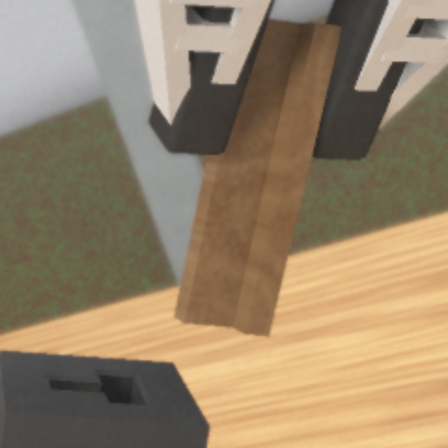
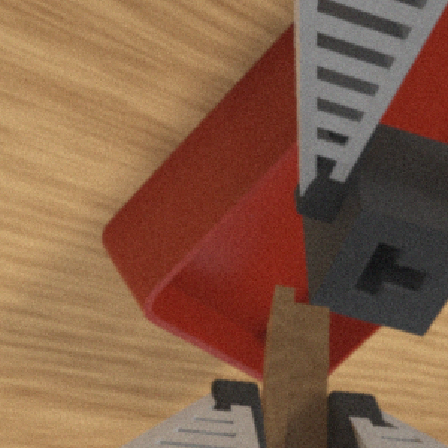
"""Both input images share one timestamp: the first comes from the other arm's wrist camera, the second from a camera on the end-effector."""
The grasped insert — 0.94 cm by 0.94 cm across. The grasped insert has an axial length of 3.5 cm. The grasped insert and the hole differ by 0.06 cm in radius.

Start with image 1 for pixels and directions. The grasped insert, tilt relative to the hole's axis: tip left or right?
Left
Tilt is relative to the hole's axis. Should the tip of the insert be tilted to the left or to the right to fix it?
The tip should be tilted to the right.
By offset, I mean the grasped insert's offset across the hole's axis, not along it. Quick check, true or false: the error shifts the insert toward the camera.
False
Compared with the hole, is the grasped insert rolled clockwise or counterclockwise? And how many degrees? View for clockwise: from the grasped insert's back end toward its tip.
13° counterclockwise
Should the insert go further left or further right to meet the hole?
left
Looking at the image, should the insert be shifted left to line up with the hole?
Yes
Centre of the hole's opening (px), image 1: (95, 384)
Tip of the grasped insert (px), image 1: (214, 323)
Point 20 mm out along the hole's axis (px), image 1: (117, 214)
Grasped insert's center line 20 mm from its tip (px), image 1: (251, 156)
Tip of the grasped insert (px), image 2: (299, 310)
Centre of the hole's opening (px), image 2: (394, 276)
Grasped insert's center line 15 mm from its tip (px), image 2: (295, 374)
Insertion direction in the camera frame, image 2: [0.07, -0.65, 0.75]
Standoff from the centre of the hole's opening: 6.3 mm
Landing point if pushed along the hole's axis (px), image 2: (297, 286)
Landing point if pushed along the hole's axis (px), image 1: (206, 372)
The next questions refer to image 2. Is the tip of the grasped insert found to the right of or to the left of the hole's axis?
Left
